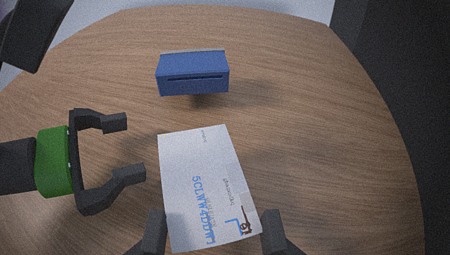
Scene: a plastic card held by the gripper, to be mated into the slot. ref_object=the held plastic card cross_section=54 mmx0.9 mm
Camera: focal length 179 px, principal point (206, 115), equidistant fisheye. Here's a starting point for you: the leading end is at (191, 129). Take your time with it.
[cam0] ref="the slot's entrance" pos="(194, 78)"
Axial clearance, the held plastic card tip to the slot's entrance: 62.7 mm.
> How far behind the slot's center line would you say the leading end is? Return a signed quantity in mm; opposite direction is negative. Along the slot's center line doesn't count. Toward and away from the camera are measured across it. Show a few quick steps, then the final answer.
Leading end at (191, 129), slot at (194, 78)
Gap along the axis ≈ 62.7 mm
Pushed straight in, it lands at (191, 82)
Its miss has a component of 4.6 px away from the viewer
Scale that way ≈ 0.8 px/mm
Offset = 4.6 / 0.8 = 5.7 mm
Answer: +5.7
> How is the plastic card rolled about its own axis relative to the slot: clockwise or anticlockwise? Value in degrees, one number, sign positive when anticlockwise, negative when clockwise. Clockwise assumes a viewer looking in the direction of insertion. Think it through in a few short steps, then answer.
Across its leading end, its midline runs from (159, 134) to (223, 124)
Matched to the slot, that would run from (159, 135) to (223, 123)
So it's rolled about 2° clockwise
Answer: -2
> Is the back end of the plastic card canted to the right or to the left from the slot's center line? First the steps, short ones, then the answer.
Leading end at (191, 129)
50 mm back along its center line: (205, 190)
If it were straight, that would be at (192, 190)
The difference has a component of 13.0 px to the right
At about 1.6 px/mm, that's 13.0 / 1.6 = 8.1 mm
Its back end leans asin(8.1 / 50) = 9° that way, so its leading end points to the left
Answer: Right
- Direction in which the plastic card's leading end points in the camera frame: [-0.22, -0.72, 0.66]
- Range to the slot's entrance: 18.3 cm
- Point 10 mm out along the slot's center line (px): (195, 83)
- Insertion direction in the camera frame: [-0.06, -0.71, 0.70]
